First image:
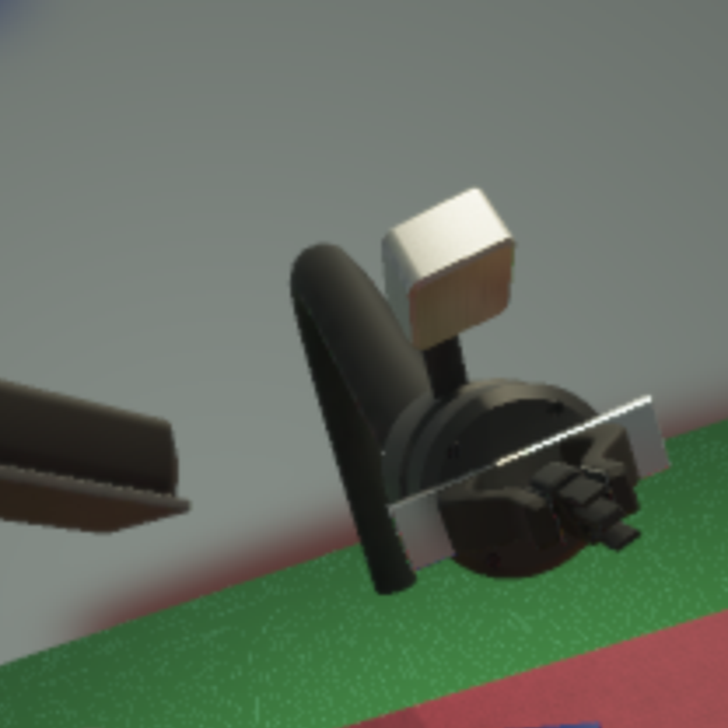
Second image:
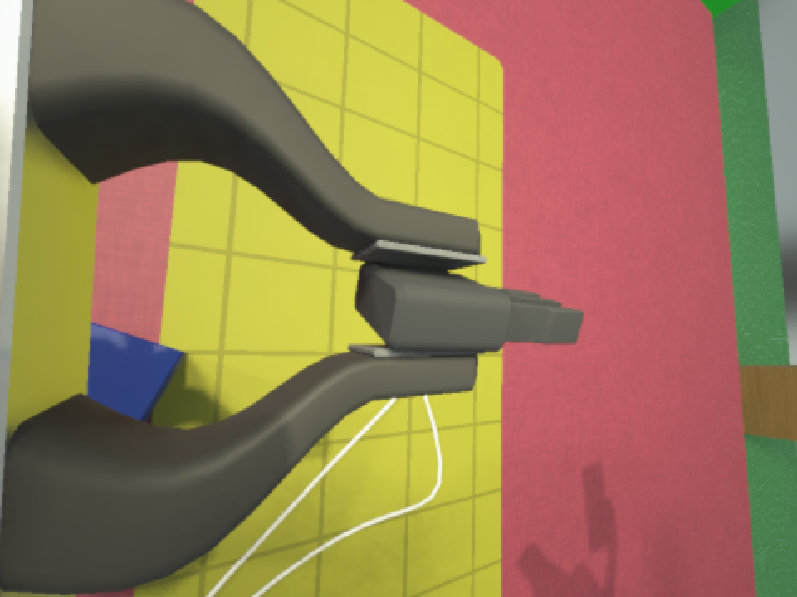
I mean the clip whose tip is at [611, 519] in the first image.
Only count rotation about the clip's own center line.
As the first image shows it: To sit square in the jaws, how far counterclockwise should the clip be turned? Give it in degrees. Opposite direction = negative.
-18
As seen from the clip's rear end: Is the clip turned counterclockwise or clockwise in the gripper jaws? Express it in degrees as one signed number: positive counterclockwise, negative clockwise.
-18
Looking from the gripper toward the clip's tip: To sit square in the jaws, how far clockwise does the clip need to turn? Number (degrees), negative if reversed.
-18
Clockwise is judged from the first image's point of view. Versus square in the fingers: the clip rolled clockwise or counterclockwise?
Counterclockwise
